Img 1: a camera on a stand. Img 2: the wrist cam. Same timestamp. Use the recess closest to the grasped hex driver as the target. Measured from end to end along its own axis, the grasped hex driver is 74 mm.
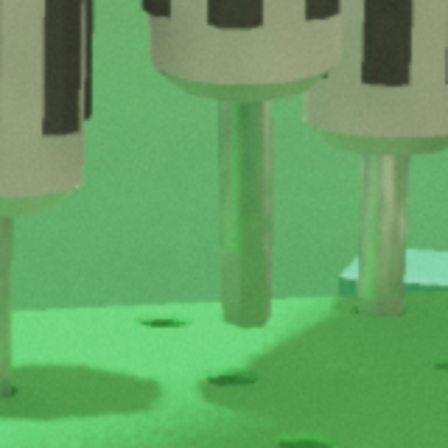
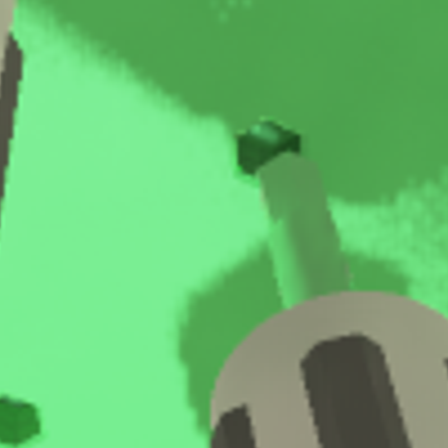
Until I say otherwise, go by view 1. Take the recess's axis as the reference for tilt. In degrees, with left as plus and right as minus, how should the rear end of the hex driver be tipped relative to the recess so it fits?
-2°
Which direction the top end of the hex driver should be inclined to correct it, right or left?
It should be inclined to the right.
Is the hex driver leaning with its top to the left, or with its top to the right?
Top to the left
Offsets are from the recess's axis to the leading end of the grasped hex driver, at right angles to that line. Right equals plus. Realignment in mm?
-2.1 mm
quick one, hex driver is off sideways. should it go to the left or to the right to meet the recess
to the left
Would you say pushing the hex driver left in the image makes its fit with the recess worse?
No
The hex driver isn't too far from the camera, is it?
No, it isn't.
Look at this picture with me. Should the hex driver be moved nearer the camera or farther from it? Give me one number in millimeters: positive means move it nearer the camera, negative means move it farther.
-1.1 mm
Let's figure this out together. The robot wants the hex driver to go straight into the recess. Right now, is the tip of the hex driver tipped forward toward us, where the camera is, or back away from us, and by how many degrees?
Back away from us, 7 degrees.
